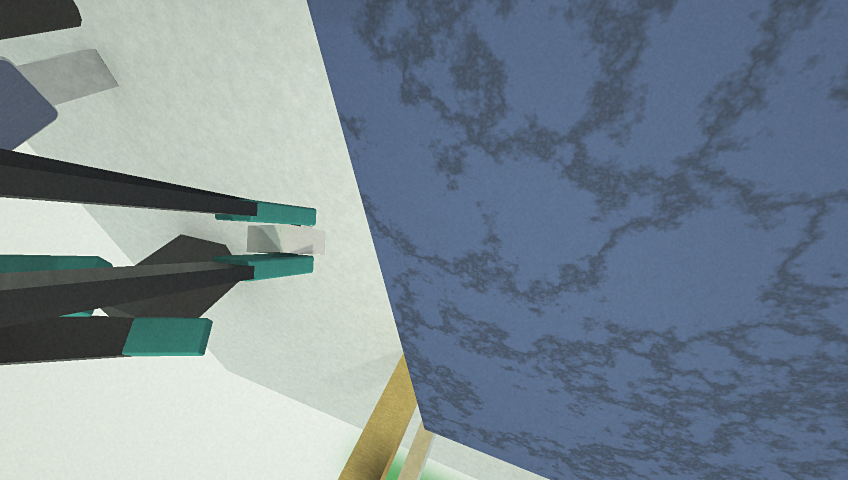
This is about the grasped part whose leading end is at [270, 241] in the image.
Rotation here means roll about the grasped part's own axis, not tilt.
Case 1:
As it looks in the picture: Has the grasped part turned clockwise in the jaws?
yes
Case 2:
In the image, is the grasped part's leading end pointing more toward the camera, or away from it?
away
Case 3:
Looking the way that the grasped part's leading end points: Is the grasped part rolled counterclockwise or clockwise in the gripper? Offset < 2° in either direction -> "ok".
clockwise
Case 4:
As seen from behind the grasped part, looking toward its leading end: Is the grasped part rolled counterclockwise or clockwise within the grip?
clockwise
